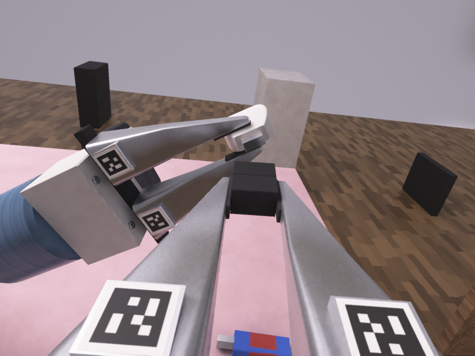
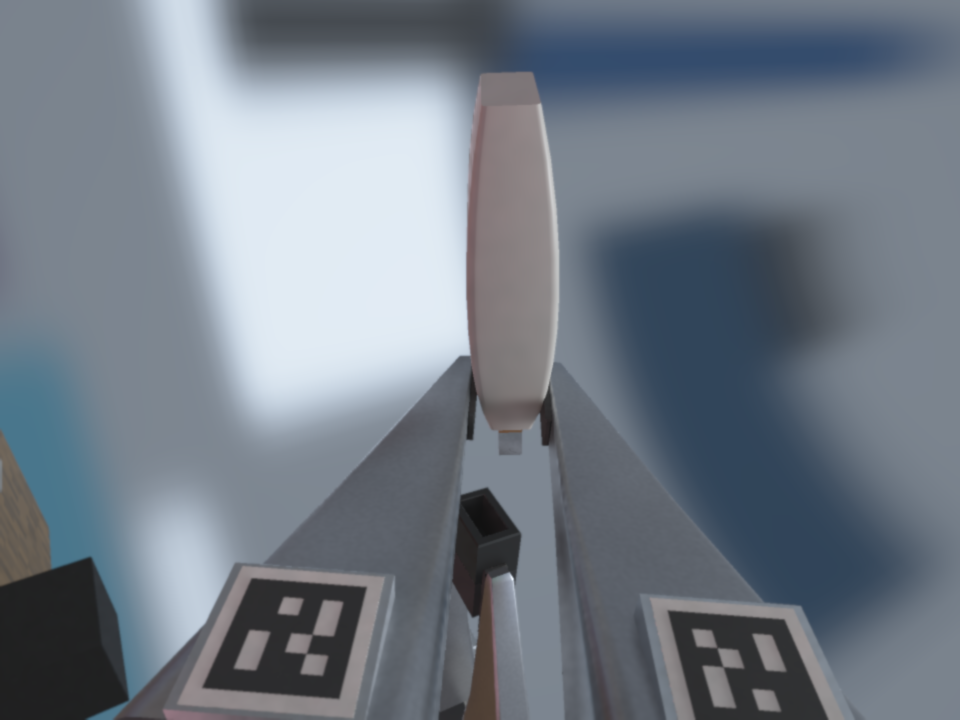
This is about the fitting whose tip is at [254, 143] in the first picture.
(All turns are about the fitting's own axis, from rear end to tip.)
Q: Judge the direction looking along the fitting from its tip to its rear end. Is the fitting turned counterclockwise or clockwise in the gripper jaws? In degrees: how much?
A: clockwise, 3.5°
